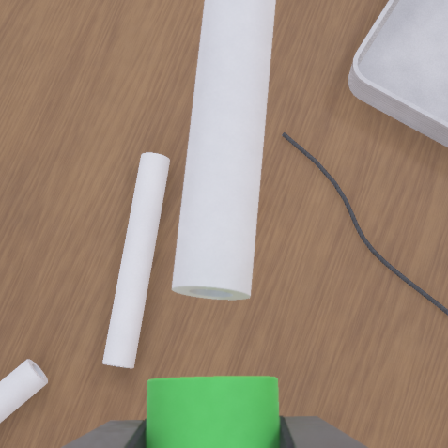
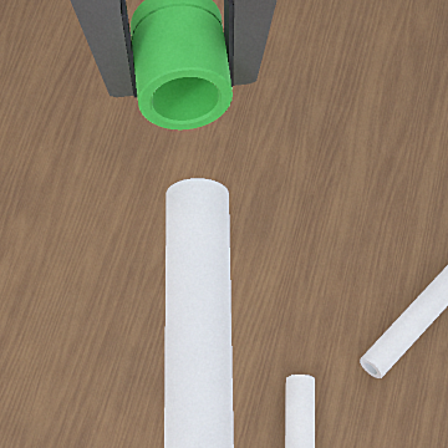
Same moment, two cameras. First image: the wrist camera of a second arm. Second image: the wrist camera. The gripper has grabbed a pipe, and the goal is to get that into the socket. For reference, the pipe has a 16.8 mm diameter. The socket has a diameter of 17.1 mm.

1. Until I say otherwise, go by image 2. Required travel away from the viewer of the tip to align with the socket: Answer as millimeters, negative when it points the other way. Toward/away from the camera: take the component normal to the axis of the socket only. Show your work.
Image 2: tip at [197, 195], socket at [185, 101]
Image 1: tip at [211, 293], socket at [212, 378]
Let g be the gap along the axis, d the offset away from image 2's camera, and s the offset to the right in image 2
s ≈ 0.0 mm
In image 2 it looks 23.4 mm out along the axis: 0.8 g + 0.6 d = 23.4
In image 1 it looks 17.6 mm out along the axis: 1.0 g - 0.03 d = 17.6
Solving: g = 18.0 mm, d = 14.9 mm
Answer: -14.9
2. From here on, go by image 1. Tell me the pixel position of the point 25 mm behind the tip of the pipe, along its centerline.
[222, 181]
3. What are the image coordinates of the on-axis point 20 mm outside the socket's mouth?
[211, 271]
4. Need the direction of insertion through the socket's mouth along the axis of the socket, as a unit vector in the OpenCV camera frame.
[0.02, 0.97, -0.25]
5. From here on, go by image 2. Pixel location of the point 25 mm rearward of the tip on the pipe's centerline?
[198, 282]
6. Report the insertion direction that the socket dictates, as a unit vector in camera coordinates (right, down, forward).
[-0.12, -0.96, 0.26]
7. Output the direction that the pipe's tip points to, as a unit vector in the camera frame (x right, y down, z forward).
[-0.01, -0.96, 0.26]
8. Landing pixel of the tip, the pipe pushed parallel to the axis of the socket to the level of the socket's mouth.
[190, 136]
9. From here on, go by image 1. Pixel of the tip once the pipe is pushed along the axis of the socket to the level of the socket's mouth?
[211, 380]
